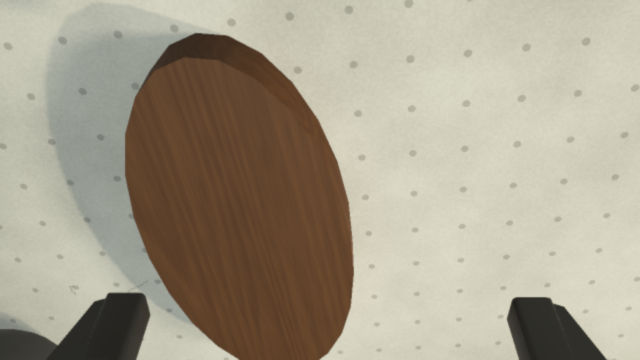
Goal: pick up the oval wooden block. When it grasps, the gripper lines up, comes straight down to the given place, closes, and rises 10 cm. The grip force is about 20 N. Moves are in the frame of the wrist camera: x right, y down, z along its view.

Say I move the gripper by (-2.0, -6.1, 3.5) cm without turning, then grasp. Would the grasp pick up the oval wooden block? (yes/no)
no

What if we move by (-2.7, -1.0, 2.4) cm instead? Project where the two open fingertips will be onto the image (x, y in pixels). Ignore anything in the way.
(60, 239) and (355, 242)

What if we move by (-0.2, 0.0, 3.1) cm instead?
(176, 276) and (457, 279)
